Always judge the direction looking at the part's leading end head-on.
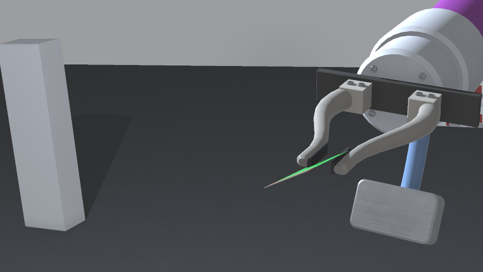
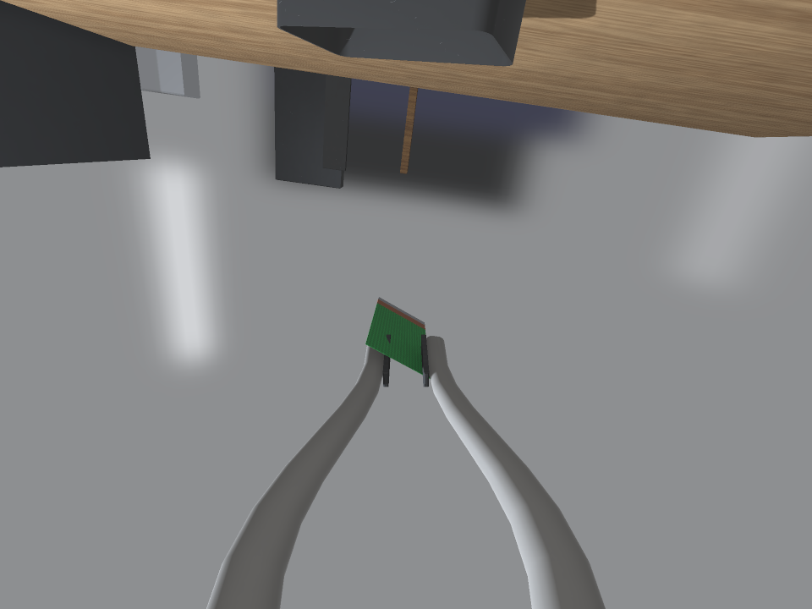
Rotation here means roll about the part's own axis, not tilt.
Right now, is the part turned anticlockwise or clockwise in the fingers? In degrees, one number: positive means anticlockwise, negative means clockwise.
+31
